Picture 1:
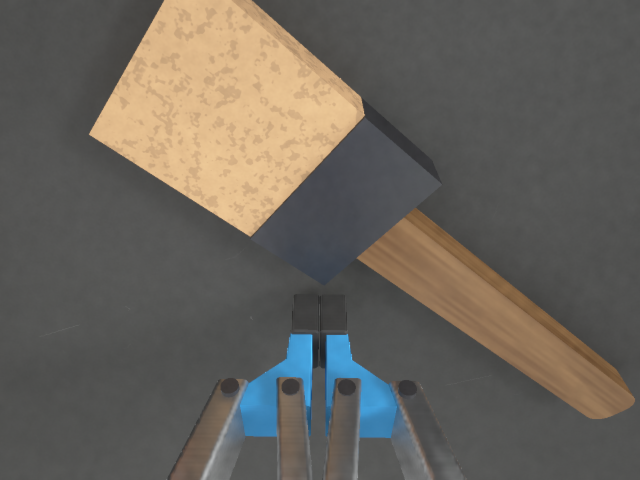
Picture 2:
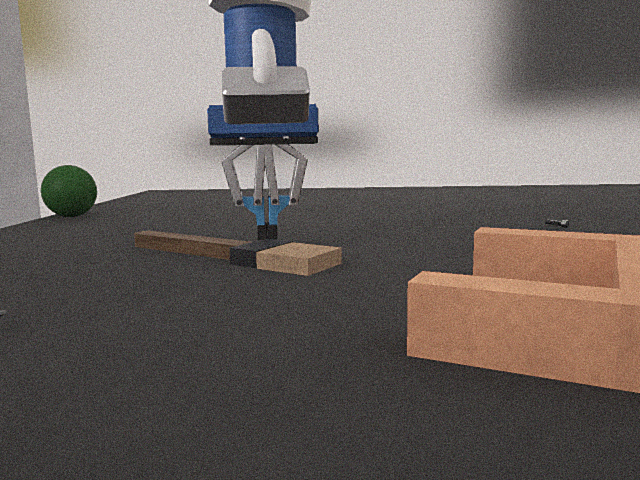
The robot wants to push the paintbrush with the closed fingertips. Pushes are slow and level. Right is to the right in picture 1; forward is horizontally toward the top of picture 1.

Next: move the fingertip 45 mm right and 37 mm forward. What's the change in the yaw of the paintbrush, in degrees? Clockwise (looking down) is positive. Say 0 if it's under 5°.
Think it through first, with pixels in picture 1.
The push goes from (319, 312) to (486, 217).
In picture 1, it goes mostly right.
The center of mass is at (395, 239).
The push's line passes below the center of mass.
Pushing right, below the center of mass, turns it counterclockwise.
Answer: -24

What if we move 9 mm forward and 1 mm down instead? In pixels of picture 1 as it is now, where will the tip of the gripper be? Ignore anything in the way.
(319, 288)
